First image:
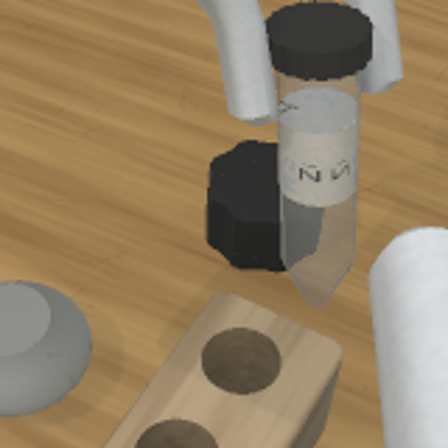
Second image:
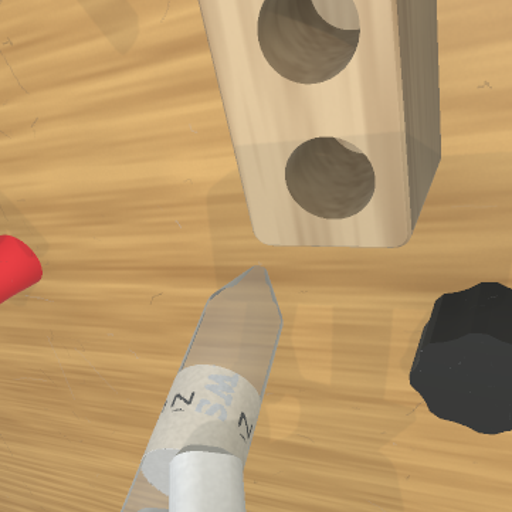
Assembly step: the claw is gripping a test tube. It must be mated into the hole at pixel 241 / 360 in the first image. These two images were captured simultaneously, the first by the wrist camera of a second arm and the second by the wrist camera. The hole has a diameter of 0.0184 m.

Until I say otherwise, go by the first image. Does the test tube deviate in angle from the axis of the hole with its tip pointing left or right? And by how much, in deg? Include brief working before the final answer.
Tip at (317, 301)
50 mm back along its center line: (318, 109)
If it were straight, that would be at (349, 130)
The difference has a component of 32.7 px left
At about 5.54 px/mm, that's 32.7 / 5.54 = 5.9 mm
Its tail end leans asin(5.9 / 50) = 7° that way, so its tip points right
Answer: right, 7 degrees
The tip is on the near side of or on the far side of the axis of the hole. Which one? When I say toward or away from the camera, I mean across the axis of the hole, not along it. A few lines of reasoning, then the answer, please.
The first image: tip at (317, 301), hole at (241, 360)
The second image: tip at (258, 272), hole at (328, 179)
Let g be the gap along the axis, d the offset away from the first image's camera, and s the offset to the right in the first image
s ≈ 14.9 mm
In the first image it looks 14.2 mm out along the axis: 0.56 g + 0.83 d - 0.05 s = 14.2
In the second image it looks -2.5 mm across the axis (right is positive): 0.83 d - 0.56 s = -2.5
Solving: g = 16.3 mm, d = 7.0 mm
Answer: far side
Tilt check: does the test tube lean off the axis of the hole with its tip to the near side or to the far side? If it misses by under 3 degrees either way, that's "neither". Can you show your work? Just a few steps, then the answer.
If it were straight, the test tube would be seen about 38° from end-on
It's seen about 44° from end-on
Its tail end leans 44 - 38 = 6° to the far side, so its tip points to the near side
Answer: near side
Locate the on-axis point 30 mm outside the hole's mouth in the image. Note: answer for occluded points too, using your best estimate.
(249, 277)
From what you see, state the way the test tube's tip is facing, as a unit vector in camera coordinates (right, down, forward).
[0.06, 0.73, 0.68]
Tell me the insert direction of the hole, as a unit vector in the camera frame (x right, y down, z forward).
[-0.04, 0.64, 0.77]
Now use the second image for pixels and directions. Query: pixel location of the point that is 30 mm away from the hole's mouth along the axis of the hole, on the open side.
(277, 265)
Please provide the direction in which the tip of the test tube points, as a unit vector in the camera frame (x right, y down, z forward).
[0.31, -0.68, 0.67]
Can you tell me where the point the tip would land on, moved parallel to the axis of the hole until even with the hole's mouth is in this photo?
(285, 230)
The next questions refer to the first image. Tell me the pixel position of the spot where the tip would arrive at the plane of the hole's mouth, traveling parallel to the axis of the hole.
(309, 344)
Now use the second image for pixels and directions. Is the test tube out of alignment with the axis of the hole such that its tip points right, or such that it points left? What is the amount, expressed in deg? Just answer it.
left, 9 degrees
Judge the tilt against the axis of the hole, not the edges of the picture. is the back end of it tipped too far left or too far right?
right
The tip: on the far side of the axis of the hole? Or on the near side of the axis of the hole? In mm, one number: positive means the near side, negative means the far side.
-16.4
